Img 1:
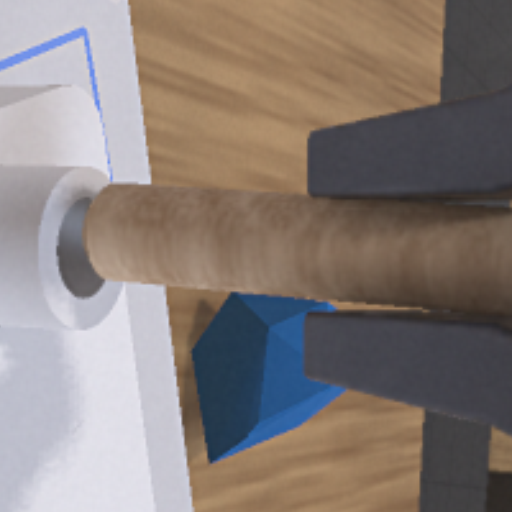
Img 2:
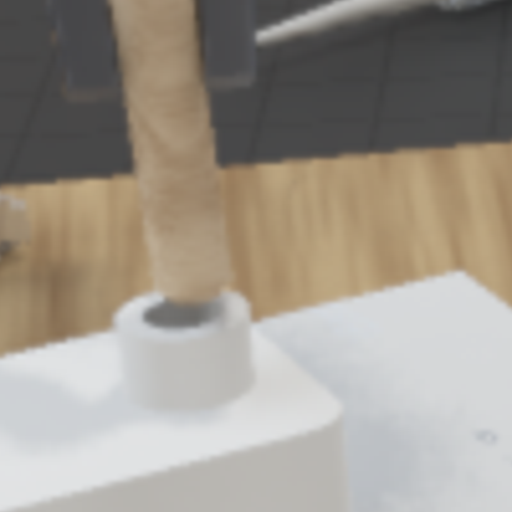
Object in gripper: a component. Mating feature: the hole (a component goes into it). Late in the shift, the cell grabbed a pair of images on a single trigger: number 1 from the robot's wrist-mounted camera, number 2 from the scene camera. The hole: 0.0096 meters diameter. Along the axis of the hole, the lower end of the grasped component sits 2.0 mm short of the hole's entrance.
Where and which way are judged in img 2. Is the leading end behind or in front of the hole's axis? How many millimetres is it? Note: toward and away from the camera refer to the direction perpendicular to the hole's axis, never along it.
Behind, 1 mm

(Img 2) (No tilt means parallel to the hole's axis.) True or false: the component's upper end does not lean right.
true

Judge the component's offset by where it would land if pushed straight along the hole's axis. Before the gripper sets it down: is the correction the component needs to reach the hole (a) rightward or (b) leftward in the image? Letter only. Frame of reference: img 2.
b

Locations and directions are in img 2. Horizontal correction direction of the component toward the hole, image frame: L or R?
L
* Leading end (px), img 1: [101, 230]
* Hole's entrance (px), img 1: [85, 248]
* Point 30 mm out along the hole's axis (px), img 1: [381, 258]
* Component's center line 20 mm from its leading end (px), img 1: [294, 245]
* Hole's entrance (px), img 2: [182, 313]
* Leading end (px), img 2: [195, 294]
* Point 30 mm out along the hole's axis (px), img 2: [157, 72]
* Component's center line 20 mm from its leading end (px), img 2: [171, 134]
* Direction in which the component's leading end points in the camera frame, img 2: [0.09, 0.92, 0.39]
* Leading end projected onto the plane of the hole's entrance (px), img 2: [196, 310]
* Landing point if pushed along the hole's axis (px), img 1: [83, 230]

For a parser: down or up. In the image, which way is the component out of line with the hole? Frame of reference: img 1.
up

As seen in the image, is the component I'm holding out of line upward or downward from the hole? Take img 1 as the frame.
upward

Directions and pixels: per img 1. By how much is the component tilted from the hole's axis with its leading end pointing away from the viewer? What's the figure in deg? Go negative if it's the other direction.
1
